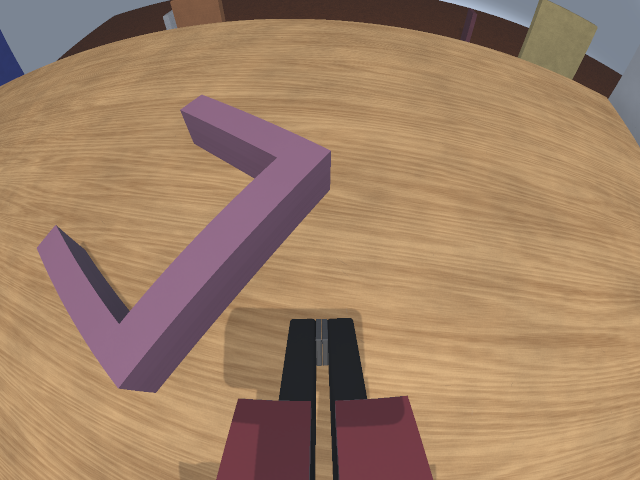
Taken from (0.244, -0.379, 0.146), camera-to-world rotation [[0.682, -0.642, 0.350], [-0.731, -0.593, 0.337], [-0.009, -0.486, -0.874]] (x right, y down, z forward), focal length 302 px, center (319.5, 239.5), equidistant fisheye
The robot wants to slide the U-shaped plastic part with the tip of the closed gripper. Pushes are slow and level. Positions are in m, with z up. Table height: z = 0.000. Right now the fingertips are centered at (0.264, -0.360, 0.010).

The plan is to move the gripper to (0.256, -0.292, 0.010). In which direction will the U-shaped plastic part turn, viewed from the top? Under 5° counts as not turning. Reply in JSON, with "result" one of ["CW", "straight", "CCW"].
{"result": "straight"}

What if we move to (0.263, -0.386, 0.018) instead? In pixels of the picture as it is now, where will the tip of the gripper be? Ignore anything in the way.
(365, 368)

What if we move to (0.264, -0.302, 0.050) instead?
(216, 209)

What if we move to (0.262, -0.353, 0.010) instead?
(307, 324)

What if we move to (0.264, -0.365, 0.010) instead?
(330, 338)

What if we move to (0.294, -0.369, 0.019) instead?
(382, 291)

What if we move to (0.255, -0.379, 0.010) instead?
(338, 375)

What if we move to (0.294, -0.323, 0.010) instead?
(307, 241)

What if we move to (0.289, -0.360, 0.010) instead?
(355, 294)
